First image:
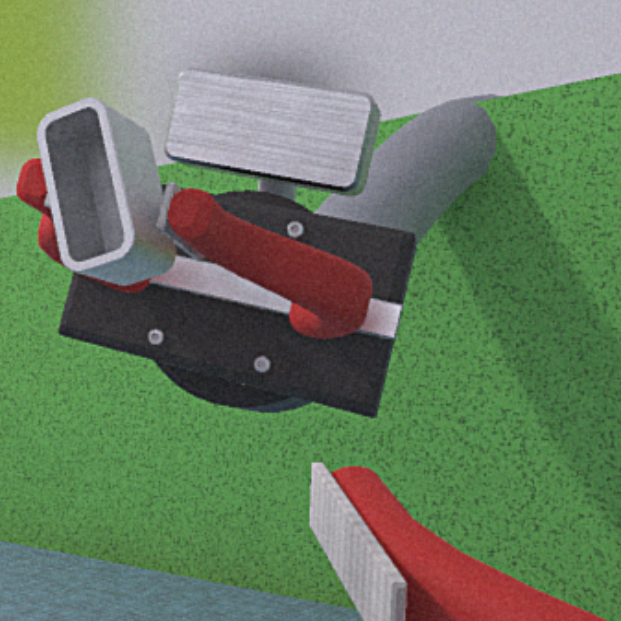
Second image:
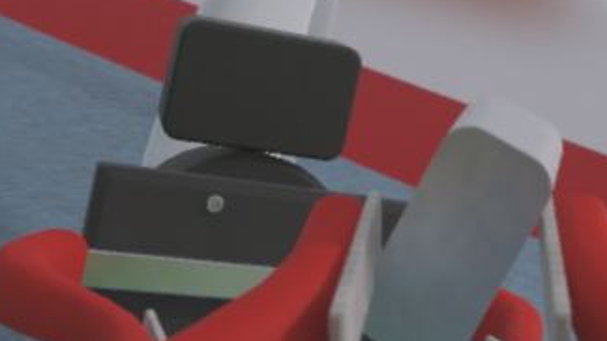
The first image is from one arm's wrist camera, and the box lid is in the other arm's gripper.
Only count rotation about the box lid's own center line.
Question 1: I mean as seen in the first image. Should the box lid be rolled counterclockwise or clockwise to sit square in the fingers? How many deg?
28.2° clockwise

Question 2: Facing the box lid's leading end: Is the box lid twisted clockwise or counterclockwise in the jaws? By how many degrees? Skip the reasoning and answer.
28.2° counterclockwise

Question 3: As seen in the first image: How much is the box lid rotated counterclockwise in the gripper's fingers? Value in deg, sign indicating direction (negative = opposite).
28.2

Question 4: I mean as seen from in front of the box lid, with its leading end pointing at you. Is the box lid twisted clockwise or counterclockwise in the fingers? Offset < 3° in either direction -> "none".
counterclockwise
